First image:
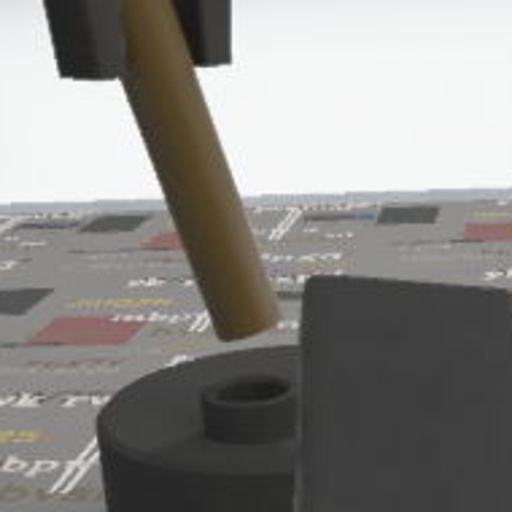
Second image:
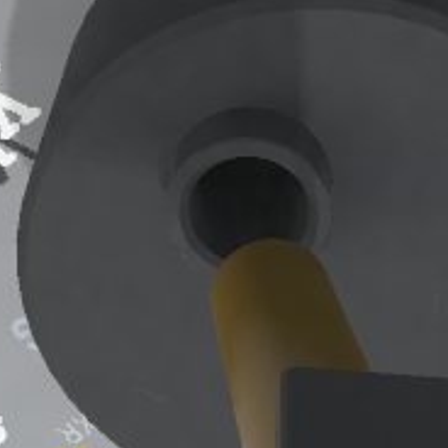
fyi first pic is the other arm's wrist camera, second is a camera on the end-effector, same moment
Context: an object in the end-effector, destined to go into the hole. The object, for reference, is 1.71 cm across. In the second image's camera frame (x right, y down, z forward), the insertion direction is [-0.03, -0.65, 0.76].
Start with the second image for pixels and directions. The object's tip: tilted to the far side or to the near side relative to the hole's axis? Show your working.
Tip at x=271, y=297
20 mm back along its center line: x=290, y=354
If it were straight, that would be at x=267, y=382
The difference has a component of 27.0 px to the near side
At about 6.29 px/mm, that's 27.0 / 6.29 = 4.3 mm
Its tail end leans asin(4.3 / 20) = 12° that way, so its tip points to the far side
Answer: far side
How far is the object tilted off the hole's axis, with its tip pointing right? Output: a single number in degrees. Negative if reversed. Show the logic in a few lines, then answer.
Tip at x=271, y=297
20 mm back along its center line: x=290, y=354
If it were straight, that would be at x=267, y=382
The difference has a component of 20.3 px right
At about 7.77 px/mm, that's 20.3 / 7.77 = 2.6 mm
Its tail end leans asin(2.6 / 20) = 7° that way, so its tip points left
Answer: -7
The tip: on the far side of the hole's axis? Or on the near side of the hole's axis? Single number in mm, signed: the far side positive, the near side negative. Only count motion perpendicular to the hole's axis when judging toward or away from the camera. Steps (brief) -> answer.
The second image: tip at x=271, y=297, hole at x=249, y=216
The first image: tip at x=250, y=326, hole at x=250, y=389
Let g be the gap along the axis, d the offset away from the second image's camera, and s the offset to the right in the second image
s ≈ 3.7 mm
In the second image it looks 10.8 mm out along the axis: 0.5 g + 0.87 d - 0.02 s = 10.8
In the first image it looks 15.2 mm out along the axis: 0.95 g + 0.18 d + 0.25 s = 15.2
Solving: g = 14.2 mm, d = 4.3 mm
Answer: +4.3
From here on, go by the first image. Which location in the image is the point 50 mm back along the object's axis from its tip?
x=177, y=129
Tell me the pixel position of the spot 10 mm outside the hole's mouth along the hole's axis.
x=246, y=349
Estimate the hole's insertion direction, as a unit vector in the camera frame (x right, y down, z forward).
[0.05, 0.93, 0.36]
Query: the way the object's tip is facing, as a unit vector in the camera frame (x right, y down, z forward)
[0.30, 0.87, 0.39]
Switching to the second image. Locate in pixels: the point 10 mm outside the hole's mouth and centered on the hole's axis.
x=246, y=252
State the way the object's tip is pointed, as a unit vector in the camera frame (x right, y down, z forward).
[-0.17, -0.48, 0.86]
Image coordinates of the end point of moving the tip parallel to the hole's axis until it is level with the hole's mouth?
x=273, y=244
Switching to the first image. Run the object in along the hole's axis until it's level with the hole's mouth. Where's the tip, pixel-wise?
x=255, y=381
